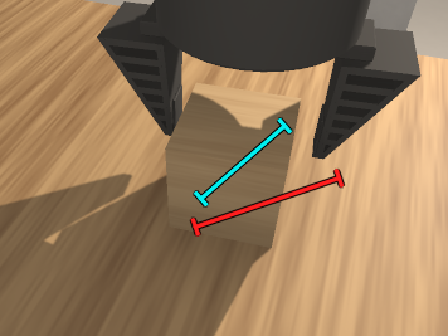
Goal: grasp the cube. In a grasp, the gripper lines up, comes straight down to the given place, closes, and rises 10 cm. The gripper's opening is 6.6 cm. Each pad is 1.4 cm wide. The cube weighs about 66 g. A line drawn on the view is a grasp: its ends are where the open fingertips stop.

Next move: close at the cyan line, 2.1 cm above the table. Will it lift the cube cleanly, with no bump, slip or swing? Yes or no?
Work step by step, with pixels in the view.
Open fingertips: [200, 198] and [284, 125]
Way in: a finger hits the cube at [203, 156].
Answer: No
